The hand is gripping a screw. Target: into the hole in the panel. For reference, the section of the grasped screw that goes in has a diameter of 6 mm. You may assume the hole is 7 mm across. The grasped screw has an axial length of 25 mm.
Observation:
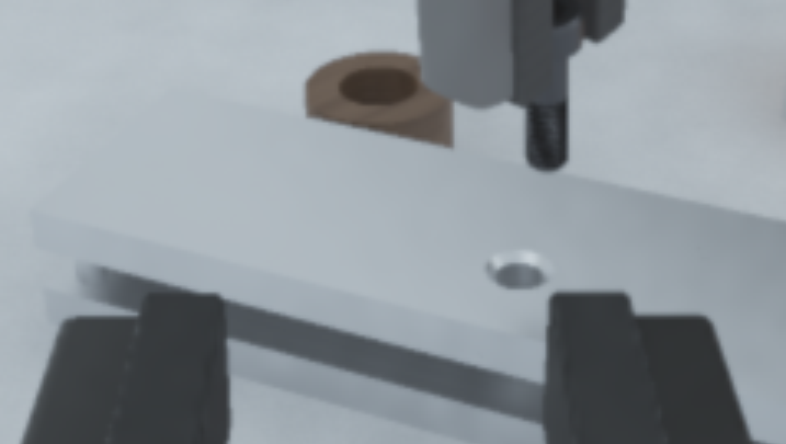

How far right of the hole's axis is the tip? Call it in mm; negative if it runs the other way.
3
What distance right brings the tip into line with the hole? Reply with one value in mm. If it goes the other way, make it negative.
-3
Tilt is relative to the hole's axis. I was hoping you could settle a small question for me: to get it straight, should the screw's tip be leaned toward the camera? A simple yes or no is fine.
Yes
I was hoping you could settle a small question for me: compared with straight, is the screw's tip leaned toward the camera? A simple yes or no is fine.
No
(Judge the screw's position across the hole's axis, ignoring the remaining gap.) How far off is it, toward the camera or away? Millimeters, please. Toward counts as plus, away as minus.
-4 mm
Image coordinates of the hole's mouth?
[519, 269]
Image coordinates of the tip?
[547, 159]
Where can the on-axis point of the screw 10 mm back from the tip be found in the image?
[546, 101]
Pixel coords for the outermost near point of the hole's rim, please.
[518, 284]
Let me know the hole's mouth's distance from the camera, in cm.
22.7 cm
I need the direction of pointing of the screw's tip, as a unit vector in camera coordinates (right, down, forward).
[0.06, 0.75, 0.66]
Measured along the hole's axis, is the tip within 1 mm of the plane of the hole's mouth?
no
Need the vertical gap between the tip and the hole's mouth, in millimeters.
16
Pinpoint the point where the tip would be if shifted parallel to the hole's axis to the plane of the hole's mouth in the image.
[544, 254]
